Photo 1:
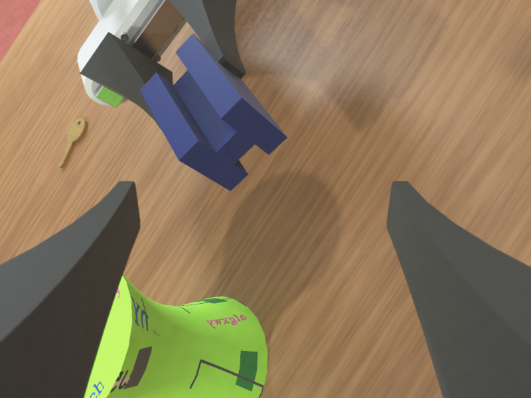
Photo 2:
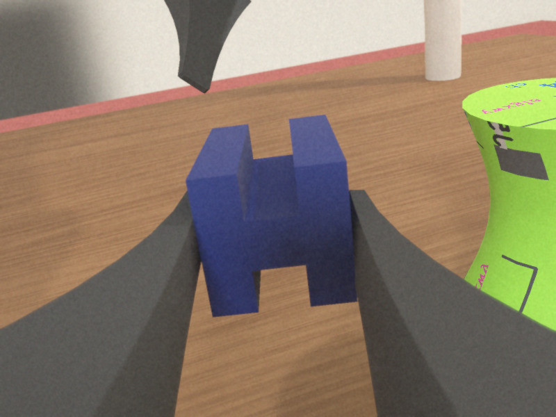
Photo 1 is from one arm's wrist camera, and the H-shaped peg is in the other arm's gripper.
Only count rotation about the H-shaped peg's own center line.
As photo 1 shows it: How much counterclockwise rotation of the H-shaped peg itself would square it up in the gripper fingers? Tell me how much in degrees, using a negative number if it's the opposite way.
7
